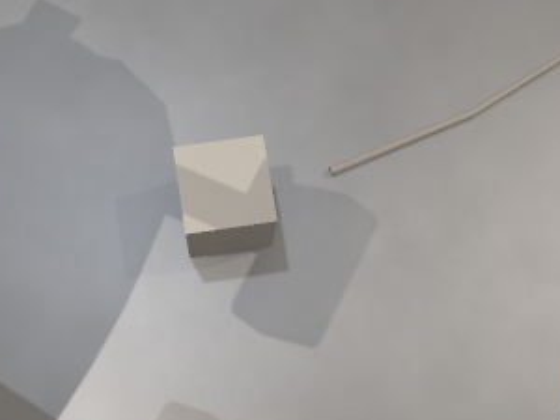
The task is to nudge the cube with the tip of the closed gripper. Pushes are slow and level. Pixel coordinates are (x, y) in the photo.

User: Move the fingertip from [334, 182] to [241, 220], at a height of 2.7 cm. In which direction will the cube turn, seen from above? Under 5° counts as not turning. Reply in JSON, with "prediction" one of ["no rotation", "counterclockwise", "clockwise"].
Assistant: {"prediction": "clockwise"}
